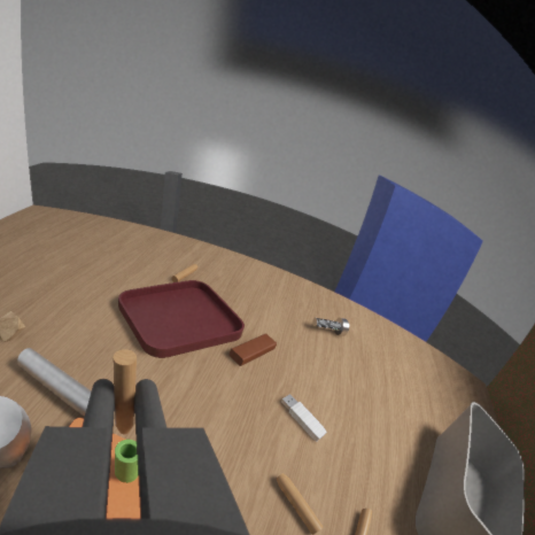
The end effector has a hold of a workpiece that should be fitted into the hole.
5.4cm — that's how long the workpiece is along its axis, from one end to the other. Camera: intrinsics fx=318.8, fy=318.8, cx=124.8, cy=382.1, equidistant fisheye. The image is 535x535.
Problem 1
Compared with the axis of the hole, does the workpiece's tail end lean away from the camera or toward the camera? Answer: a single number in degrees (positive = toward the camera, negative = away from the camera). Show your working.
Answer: Lower end at [124, 429]
50 mm back along its center line: [124, 363]
If it were straight, that would be at [126, 367]
The difference has a component of 4.1 px away from the camera
At about 1.65 px/mm, that's 4.1 / 1.65 = 2.5 mm
Its tail end leans asin(2.5 / 50) = 3° that way, so its lower end points toward the camera
=> -3
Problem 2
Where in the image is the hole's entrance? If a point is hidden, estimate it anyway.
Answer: [128, 450]
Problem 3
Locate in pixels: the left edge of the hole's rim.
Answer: [119, 450]
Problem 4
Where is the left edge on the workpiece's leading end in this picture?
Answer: [118, 429]
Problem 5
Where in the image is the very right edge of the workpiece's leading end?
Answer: [130, 429]
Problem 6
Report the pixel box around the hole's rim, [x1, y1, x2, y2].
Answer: [119, 443, 136, 458]
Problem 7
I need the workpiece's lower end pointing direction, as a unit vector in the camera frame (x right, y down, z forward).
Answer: [-0.01, 0.69, 0.72]
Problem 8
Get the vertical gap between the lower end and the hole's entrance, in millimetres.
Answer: 22.6 mm
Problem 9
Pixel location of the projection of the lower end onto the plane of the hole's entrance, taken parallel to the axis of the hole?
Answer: [123, 449]
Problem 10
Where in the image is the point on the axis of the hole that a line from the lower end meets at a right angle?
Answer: [129, 431]
